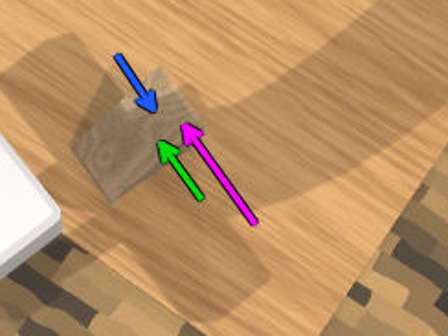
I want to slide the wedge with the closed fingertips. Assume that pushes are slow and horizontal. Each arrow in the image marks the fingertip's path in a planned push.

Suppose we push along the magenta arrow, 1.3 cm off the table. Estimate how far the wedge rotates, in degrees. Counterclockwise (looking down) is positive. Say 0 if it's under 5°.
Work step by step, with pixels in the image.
The push goes from [254, 222] to [185, 126].
In the image, it goes mostly up.
The center of mass is at [146, 131].
The push's line passes right of the center of mass.
Pushing up, right of the center of mass, turns it counterclockwise.
Answer: 28
